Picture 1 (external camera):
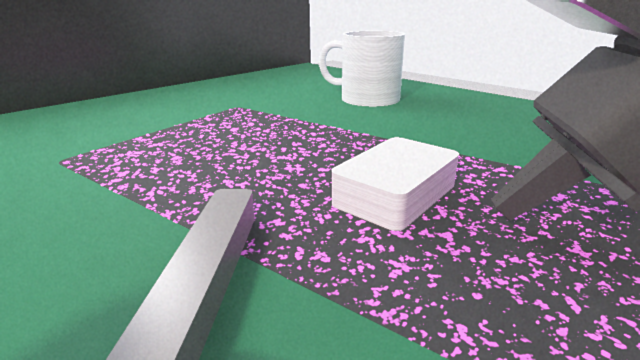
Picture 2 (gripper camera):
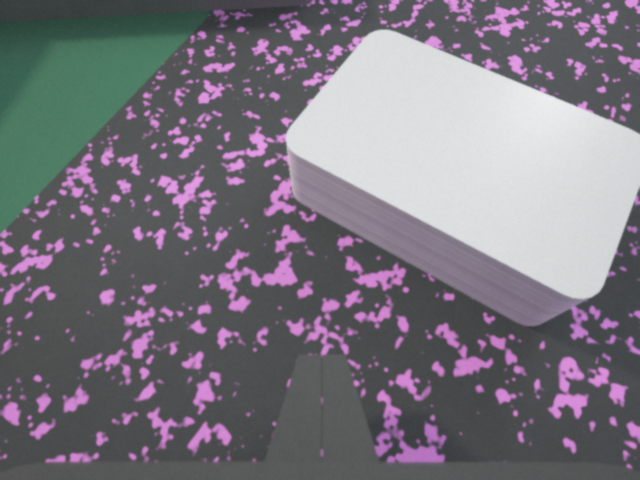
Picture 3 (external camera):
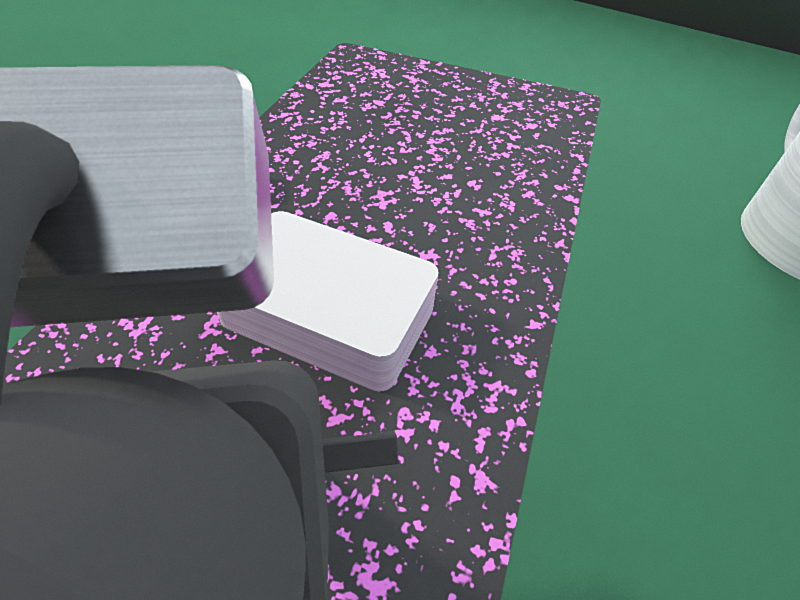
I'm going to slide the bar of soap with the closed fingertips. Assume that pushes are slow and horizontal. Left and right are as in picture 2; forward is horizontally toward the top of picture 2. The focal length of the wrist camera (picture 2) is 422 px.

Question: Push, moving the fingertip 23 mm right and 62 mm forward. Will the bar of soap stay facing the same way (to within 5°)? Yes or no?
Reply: No
